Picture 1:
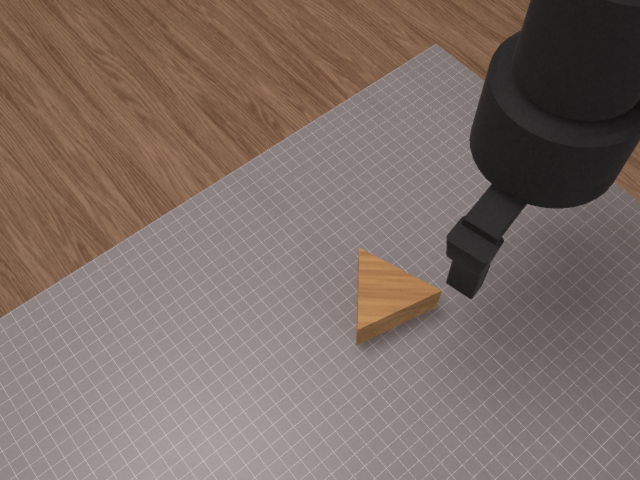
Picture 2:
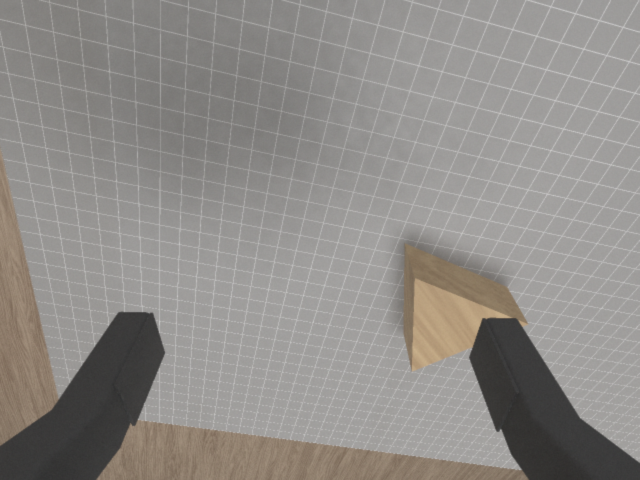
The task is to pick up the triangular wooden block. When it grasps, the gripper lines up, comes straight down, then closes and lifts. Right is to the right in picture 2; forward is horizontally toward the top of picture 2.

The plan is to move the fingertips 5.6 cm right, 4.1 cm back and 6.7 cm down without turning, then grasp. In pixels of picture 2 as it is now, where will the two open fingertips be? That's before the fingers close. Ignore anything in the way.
(338, 287) and (527, 290)

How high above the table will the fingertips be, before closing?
0.2 cm

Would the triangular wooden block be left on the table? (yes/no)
no
